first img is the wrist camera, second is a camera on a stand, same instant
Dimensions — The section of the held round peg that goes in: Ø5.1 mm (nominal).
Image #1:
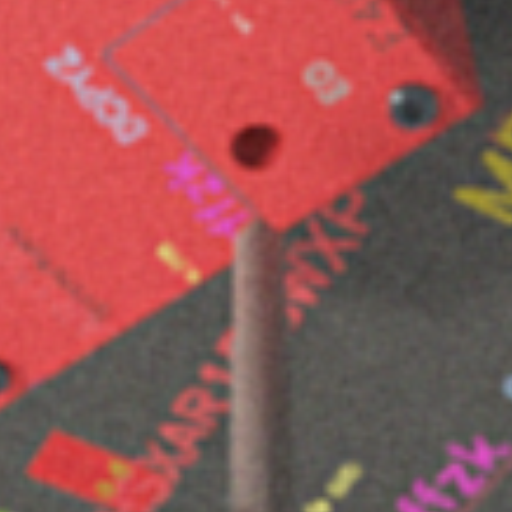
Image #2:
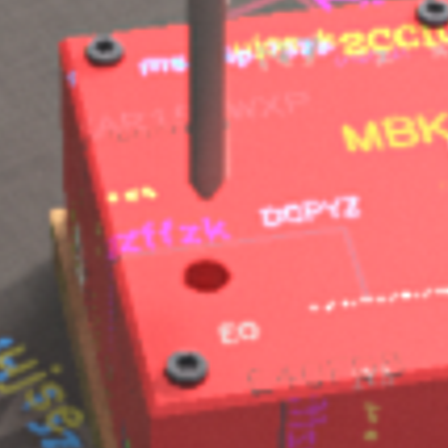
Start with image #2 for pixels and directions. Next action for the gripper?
It's lined up and straight, so push it straight in.
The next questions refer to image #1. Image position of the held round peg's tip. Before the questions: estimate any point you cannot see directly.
(259, 225)
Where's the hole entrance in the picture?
(258, 148)
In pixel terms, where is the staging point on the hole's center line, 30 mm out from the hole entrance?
(261, 335)
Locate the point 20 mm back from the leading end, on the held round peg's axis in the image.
(261, 361)
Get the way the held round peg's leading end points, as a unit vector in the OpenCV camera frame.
[0.00, -0.61, 0.79]
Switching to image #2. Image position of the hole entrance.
(205, 275)
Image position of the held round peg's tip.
(206, 196)
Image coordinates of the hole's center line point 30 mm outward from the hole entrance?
(207, 92)
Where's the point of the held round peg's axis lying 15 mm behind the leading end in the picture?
(206, 102)
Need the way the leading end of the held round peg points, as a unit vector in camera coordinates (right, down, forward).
[0.00, 0.76, 0.65]
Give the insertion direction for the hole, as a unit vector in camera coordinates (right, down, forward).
[0.00, 0.76, 0.65]
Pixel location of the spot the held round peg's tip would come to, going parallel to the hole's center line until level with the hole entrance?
(205, 276)
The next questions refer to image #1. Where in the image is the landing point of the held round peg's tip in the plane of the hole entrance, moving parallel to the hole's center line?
(258, 148)
